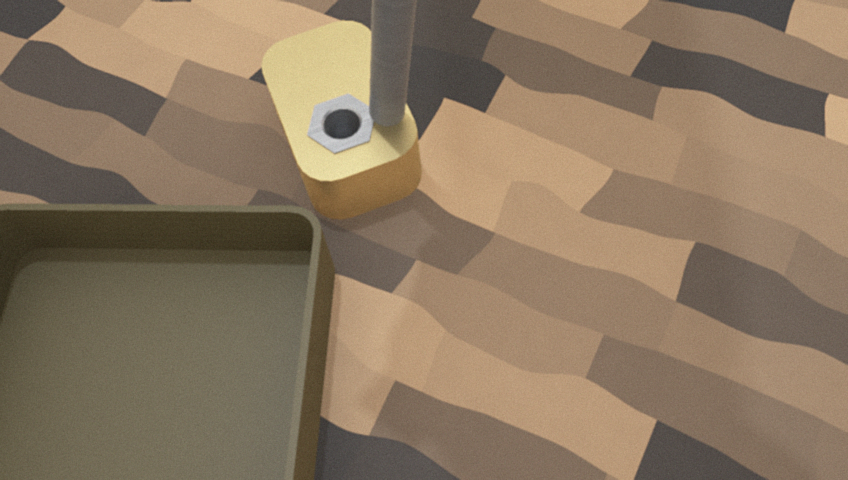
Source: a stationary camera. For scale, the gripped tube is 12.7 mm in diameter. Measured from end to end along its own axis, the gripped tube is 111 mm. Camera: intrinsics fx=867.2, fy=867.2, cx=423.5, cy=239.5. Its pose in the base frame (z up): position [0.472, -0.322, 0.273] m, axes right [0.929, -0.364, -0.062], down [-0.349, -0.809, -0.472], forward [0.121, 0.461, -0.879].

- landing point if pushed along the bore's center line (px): (387, 116)
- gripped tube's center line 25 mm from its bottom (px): (389, 70)
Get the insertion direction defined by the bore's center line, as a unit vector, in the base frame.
[0.00, 0.00, -1.00]
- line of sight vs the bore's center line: 37 degrees
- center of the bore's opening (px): (341, 122)
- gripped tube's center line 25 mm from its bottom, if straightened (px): (379, 64)
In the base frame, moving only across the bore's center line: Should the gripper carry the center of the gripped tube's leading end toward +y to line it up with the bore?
yes
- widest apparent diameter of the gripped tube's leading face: 36 px
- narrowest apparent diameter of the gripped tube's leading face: 31 px
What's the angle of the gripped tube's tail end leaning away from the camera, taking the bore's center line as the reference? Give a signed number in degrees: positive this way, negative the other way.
-7
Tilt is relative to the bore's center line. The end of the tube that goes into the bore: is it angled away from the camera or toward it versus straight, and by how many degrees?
Away from the camera, 7°
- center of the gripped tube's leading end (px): (387, 110)
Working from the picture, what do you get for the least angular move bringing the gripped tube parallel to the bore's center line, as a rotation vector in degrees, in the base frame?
[-8, -5, 0]
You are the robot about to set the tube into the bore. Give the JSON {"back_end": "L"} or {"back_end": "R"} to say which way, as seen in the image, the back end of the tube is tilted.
{"back_end": "R"}
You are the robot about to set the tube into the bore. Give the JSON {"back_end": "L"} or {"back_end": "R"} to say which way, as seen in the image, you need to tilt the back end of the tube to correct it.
{"back_end": "L"}
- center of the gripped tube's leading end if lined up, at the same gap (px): (340, 116)
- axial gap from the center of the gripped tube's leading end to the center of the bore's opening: 3.4 mm
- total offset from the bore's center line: 16.5 mm
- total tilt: 10 degrees
